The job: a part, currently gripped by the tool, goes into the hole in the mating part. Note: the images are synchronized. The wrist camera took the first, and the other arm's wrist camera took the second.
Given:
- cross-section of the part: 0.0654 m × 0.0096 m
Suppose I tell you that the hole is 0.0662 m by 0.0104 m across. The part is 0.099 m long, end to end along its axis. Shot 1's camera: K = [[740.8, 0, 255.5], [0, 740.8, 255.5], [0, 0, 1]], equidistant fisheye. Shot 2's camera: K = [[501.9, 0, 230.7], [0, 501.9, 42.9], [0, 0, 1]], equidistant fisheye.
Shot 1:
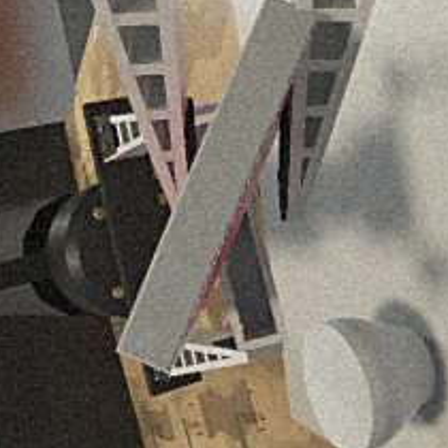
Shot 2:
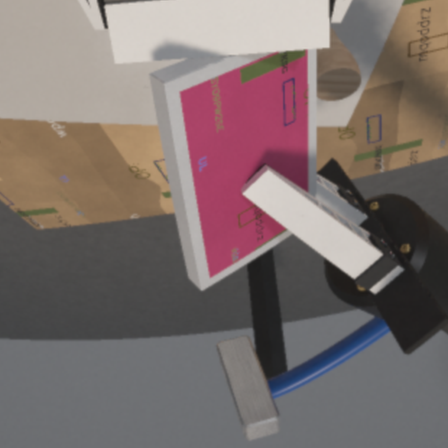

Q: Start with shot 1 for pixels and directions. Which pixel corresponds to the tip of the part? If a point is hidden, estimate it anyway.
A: [227, 210]
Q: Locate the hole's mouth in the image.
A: [233, 230]
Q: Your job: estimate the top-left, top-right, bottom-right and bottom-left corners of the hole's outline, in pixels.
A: [188, 127], [222, 118], [278, 333], [244, 342]
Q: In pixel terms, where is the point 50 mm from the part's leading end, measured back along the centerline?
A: [224, 199]
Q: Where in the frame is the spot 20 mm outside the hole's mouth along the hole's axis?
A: [232, 228]
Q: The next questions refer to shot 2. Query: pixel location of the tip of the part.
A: [239, 45]
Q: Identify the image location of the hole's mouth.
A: [221, 46]
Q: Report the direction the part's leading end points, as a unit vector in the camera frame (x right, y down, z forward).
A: [-0.08, -0.92, -0.39]
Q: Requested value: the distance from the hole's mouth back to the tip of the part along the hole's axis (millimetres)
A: 0.1 mm
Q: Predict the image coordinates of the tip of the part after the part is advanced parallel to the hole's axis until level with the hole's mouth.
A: [239, 45]
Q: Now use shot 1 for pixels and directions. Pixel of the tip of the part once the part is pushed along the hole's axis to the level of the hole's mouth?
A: [227, 210]
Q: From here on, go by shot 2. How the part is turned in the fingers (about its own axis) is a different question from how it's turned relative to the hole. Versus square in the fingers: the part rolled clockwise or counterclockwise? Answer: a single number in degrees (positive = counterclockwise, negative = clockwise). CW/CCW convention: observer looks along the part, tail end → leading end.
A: -24
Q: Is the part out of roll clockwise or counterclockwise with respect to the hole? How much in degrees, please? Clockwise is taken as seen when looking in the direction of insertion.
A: clockwise, 37°
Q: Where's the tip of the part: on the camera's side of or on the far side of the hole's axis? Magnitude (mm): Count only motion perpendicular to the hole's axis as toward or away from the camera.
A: camera's side, 0.4 mm
